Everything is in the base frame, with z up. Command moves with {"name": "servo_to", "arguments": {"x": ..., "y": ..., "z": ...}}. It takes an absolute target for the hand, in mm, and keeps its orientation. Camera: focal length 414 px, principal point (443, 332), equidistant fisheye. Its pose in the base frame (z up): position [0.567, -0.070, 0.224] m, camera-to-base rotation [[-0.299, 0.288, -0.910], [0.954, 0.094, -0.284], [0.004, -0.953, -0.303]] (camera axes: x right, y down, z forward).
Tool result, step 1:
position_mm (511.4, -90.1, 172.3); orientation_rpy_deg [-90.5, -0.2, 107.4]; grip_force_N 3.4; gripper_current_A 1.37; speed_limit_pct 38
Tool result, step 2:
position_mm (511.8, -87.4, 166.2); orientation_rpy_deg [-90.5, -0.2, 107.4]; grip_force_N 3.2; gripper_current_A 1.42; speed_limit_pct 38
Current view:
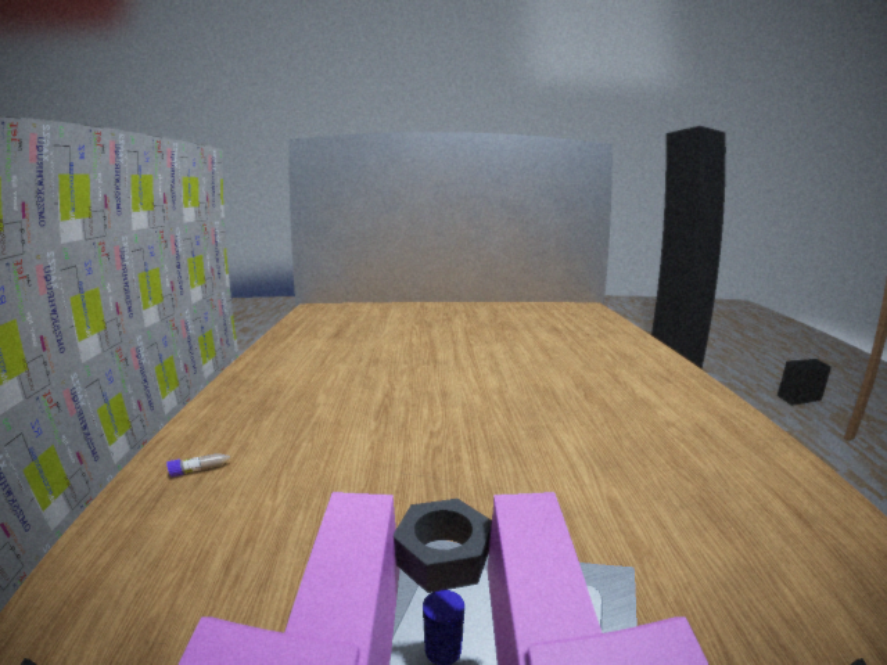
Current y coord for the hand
-87.4 mm
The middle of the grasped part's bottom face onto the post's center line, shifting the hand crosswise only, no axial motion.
{"name": "servo_to", "arguments": {"x": 509.3, "y": -88.1, "z": 166.2}}
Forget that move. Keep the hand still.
{"name": "servo_to", "arguments": {"x": 511.8, "y": -87.4, "z": 166.2}}
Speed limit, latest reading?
38%
